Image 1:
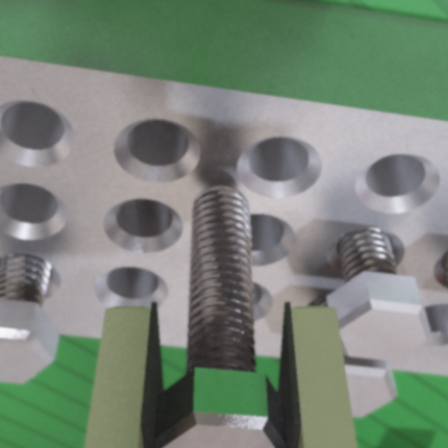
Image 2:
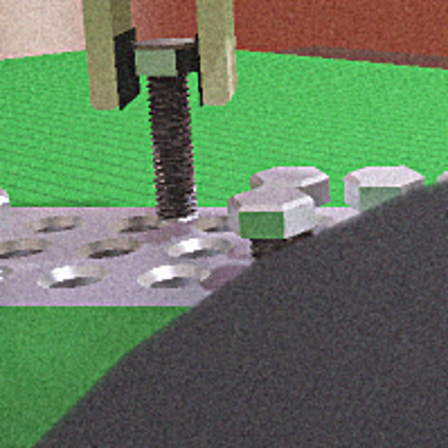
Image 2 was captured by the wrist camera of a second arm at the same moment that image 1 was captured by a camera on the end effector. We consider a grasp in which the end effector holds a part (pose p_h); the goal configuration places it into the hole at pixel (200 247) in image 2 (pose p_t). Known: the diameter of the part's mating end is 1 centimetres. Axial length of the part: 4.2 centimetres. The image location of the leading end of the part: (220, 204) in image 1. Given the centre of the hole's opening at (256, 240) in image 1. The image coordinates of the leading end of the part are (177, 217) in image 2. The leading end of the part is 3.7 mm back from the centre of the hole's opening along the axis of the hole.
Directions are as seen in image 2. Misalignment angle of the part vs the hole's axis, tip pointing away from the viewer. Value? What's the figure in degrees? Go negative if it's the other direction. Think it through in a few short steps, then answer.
If it were straight, the part would be seen about 74° from end-on
It's seen about 74° from end-on
Its rear end leans 74 - 74 = 0°
Answer: 0
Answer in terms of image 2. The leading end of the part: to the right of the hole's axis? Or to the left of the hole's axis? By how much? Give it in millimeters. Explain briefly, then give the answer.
Tip at (177, 217), hole at (200, 247)
Gap along the axis ≈ 3.7 mm
Pushed straight in, it lands at (178, 232)
Its miss has a component of 21.0 px to the left
Scale that way ≈ 4.45 px/mm
Offset = 21.0 / 4.45 = 4.7 mm
Answer: 4.7 mm left
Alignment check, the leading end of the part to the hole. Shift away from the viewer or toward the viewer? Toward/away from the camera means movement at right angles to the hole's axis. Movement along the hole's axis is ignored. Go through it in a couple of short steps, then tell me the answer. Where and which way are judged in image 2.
Image 2: tip at (177, 217), hole at (200, 247)
Image 1: tip at (220, 204), hole at (256, 240)
Let g be the gap along the axis, d the offset away from image 2's camera, and s the offset to the right in image 2
s ≈ -4.7 mm
In image 2 it looks 7.8 mm out along the axis: 0.95 g + 0.3 d = 7.8
In image 1 it looks -6.2 mm out along the axis: 0.76 g - 0.65 d - 0.05 s = -6.2
Solving: g = 3.7 mm, d = 14.2 mm
Answer: toward
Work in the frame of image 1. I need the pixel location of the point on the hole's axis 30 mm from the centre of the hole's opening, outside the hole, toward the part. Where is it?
(264, 394)
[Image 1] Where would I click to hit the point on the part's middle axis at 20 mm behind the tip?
(221, 304)
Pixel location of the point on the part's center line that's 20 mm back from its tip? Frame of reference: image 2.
(171, 135)
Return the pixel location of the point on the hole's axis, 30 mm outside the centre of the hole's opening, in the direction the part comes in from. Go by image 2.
(192, 118)
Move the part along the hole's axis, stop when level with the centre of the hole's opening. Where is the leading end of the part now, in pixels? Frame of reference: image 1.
(220, 189)
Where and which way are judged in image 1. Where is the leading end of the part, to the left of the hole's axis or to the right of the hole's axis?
left
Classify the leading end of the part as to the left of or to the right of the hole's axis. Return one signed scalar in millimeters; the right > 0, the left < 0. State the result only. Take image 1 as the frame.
-6.2
